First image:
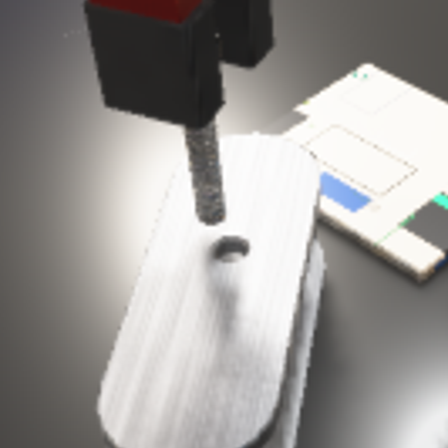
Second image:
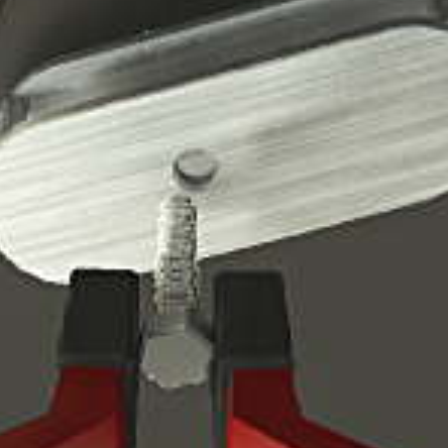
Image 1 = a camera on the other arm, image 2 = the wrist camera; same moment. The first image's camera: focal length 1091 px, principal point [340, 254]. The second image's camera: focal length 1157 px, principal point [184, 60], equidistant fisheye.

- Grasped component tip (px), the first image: [212, 216]
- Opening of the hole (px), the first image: [230, 248]
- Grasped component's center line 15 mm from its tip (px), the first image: [203, 154]
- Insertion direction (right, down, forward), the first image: [0.02, 0.72, 0.69]
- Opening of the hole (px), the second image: [196, 170]
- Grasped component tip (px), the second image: [177, 211]
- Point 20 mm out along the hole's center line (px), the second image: [198, 234]
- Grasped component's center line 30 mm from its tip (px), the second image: [176, 319]
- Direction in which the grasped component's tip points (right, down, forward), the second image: [0.00, -0.36, 0.93]
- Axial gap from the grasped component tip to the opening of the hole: 4.2 mm
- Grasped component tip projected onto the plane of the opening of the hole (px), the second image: [177, 198]
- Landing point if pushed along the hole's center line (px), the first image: [214, 232]
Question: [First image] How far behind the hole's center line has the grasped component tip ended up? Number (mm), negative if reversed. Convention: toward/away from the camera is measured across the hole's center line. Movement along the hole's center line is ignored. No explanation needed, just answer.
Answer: 5.2
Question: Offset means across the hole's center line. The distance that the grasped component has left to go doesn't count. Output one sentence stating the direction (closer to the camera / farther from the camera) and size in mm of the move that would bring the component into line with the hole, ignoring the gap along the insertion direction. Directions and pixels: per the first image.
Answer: Move it 5.2 mm closer to the camera.
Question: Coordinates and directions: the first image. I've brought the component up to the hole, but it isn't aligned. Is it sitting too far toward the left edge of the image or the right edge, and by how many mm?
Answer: The left edge, 2.6 mm
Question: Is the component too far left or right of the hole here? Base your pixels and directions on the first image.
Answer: left
